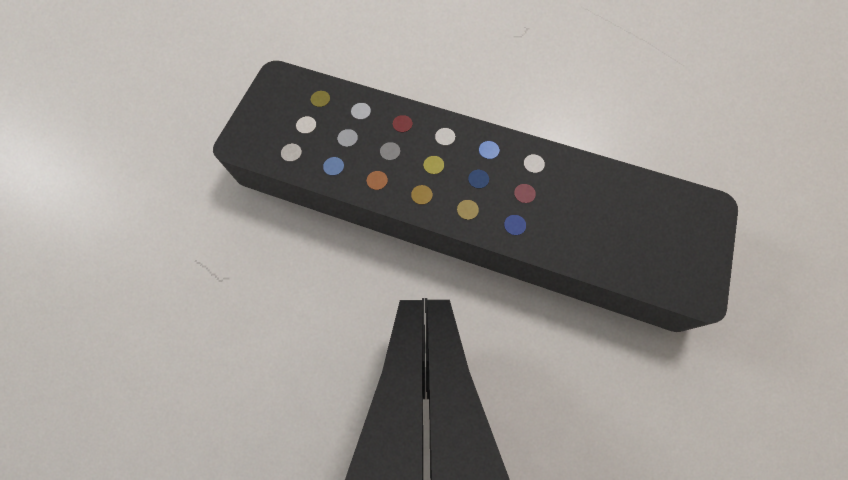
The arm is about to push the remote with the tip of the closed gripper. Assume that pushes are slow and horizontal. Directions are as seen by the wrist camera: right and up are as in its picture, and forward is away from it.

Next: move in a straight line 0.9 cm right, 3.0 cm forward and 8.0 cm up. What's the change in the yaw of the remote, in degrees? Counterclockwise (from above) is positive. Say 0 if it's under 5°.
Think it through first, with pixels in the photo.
The push goes from (424, 317) to (448, 94).
In the photo, it goes mostly up.
The center of mass is at (465, 188). Projected to the push's height, it's at (465, 183).
The push's line passes left of the center of mass.
Pushing up, left of the center of mass, turns it clockwise.
Answer: -29
